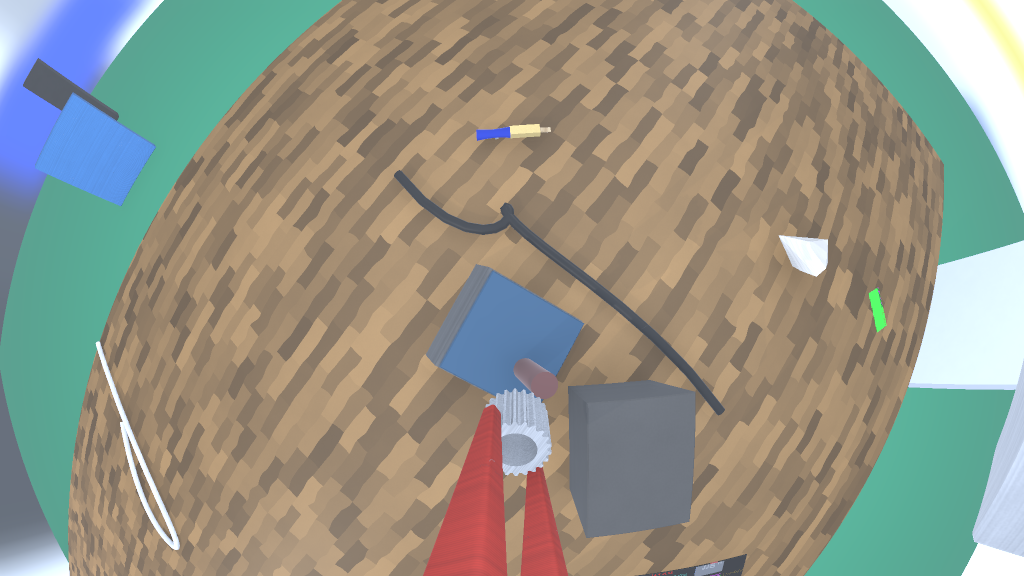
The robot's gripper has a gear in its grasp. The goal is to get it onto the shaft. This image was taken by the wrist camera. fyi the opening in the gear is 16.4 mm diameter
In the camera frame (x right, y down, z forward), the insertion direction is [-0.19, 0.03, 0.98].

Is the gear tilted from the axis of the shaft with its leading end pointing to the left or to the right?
Right
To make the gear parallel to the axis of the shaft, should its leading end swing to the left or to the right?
Left
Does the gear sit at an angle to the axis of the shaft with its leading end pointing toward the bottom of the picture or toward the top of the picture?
Up
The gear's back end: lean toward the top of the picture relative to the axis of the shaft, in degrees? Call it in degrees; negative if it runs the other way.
-16
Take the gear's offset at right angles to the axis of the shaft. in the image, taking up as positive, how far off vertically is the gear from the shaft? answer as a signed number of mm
-10.1 mm
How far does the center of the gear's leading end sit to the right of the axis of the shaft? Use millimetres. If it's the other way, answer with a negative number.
-15.8
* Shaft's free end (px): (544, 385)
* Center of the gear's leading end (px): (515, 415)
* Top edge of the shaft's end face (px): (544, 371)
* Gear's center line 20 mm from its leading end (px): (515, 444)
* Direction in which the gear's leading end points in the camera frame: [0.01, -0.26, 0.97]
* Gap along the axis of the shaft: 10.7 mm
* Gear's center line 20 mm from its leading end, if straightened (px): (526, 431)
